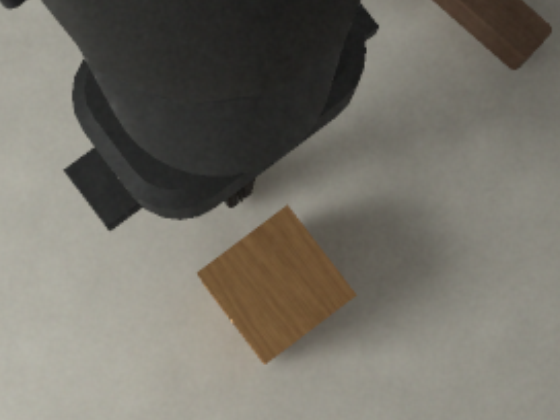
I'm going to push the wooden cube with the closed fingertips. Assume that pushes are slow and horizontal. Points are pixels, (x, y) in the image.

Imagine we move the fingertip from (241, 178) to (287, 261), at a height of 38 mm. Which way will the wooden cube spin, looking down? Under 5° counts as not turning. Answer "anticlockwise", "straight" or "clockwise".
clockwise
